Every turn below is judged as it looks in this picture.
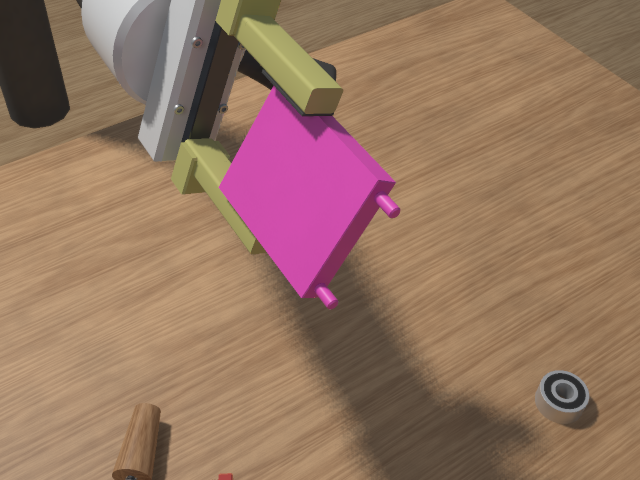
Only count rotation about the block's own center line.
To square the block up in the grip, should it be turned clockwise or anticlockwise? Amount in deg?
Anticlockwise, 12°
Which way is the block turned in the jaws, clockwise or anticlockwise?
Clockwise
